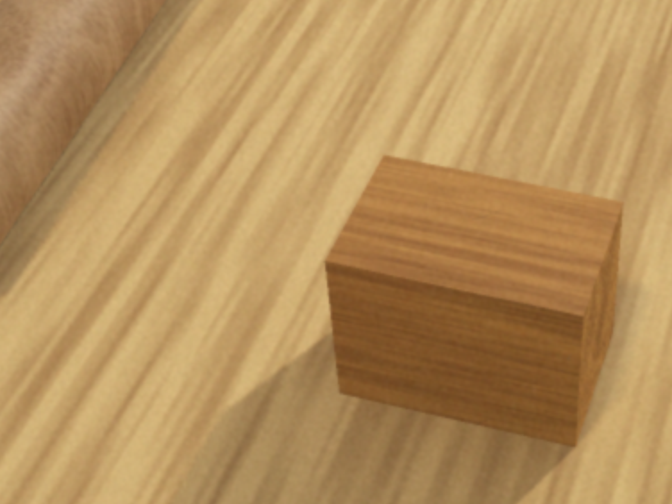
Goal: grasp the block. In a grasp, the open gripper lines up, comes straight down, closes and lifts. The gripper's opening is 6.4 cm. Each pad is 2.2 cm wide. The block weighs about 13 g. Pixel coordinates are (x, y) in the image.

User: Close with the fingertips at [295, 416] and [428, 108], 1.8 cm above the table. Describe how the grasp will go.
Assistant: It's held firmly, and lifts cleanly.
